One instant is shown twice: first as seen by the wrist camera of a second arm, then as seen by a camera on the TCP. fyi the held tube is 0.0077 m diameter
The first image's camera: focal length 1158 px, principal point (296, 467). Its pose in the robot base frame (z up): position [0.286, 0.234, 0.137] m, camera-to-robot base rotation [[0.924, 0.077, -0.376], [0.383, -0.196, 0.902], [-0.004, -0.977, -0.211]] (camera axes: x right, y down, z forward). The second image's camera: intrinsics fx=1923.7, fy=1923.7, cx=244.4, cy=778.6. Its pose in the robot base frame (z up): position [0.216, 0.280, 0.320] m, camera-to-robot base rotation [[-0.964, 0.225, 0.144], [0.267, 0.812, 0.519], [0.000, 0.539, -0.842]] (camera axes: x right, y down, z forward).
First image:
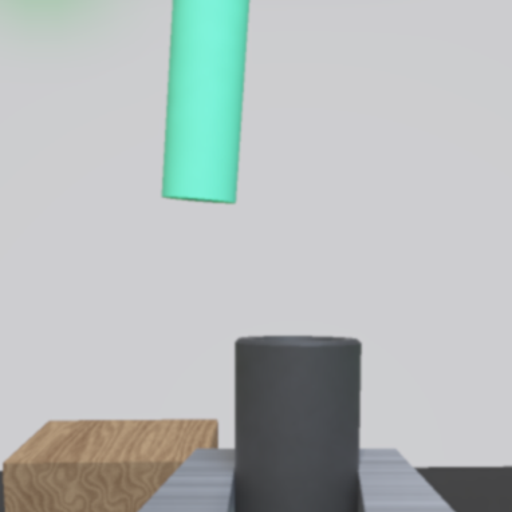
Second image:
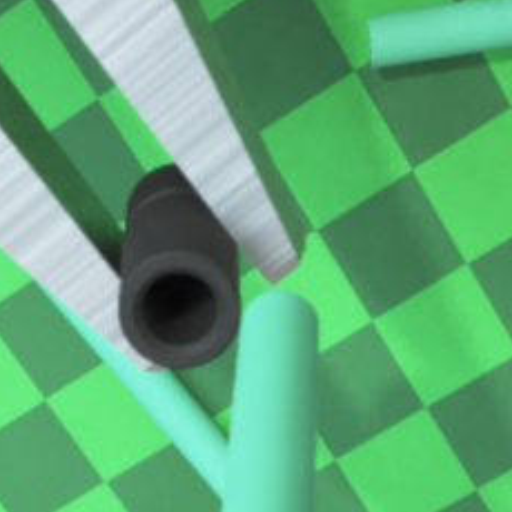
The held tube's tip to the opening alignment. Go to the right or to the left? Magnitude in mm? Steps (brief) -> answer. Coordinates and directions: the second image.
Leading end at (280, 327), opening at (179, 312)
Gap along the axis ≈ 14.0 mm
Pushed straight in, it lands at (275, 274)
Its miss has a component of 97.4 px to the right
Scale that way ≈ 9.62 px/mm
Offset = 97.4 / 9.62 = 10.1 mm
Answer: 10.1 mm left

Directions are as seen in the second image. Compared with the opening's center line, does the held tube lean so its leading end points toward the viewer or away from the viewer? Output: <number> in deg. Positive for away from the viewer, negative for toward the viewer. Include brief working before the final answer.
If it were straight, the held tube would be seen about 22° from end-on
It's seen about 24° from end-on
Its tail end leans 24 - 22 = 2° away from the viewer, so its leading end points toward the viewer
Answer: -2

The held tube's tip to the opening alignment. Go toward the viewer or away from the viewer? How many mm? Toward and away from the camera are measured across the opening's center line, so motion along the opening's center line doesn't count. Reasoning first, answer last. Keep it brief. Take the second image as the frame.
The second image: leading end at (280, 327), opening at (179, 312)
The first image: leading end at (198, 200), opening at (298, 338)
Let g be the gap along the axis, d the offset away from the second image's camera, and s the offset to the right in the second image
s ≈ 10.1 mm
In the second image it looks 1.1 mm out along the axis: 0.37 g + 0.93 d - 0.06 s = 1.1
In the first image it looks 14.1 mm out along the axis: 1.0 g + 0.04 d + 0.03 s = 14.1
Solving: g = 13.9 mm, d = -3.7 mm
Answer: 3.7 mm away

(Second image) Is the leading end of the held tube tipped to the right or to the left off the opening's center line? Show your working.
Leading end at (280, 327)
30 mm back along its center line: (271, 474)
If it were straight, that would be at (293, 464)
The difference has a component of 22.3 px to the left
At about 11.77 px/mm, that's 22.3 / 11.77 = 1.9 mm
Its tail end leans asin(1.9 / 30) = 4° that way, so its leading end points to the right
Answer: right
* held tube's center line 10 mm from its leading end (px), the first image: (205, 99)
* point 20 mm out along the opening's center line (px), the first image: (300, 137)
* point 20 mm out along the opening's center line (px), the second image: (178, 392)
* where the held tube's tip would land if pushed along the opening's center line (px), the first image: (199, 336)

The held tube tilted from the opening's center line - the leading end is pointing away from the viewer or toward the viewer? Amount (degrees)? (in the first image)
1 deg away
